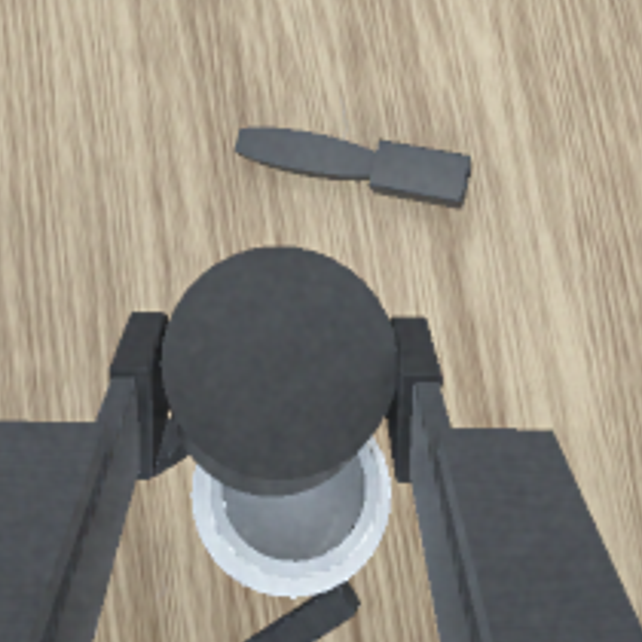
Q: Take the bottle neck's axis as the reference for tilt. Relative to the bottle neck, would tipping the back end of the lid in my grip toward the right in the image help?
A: No
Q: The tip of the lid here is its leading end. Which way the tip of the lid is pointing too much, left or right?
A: It points too much to the left.
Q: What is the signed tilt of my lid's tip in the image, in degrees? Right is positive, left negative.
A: -2°
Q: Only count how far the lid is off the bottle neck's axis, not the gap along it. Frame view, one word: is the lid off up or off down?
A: up
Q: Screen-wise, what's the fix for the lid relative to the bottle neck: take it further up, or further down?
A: Take it further down on the screen.
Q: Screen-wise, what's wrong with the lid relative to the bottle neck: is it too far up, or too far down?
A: It's too far up on the screen.
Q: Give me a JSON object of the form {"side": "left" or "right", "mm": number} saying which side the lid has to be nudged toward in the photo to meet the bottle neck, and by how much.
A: {"side": "right", "mm": 3.6}
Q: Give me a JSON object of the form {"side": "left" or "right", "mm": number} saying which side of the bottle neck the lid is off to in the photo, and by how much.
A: {"side": "left", "mm": 3.6}
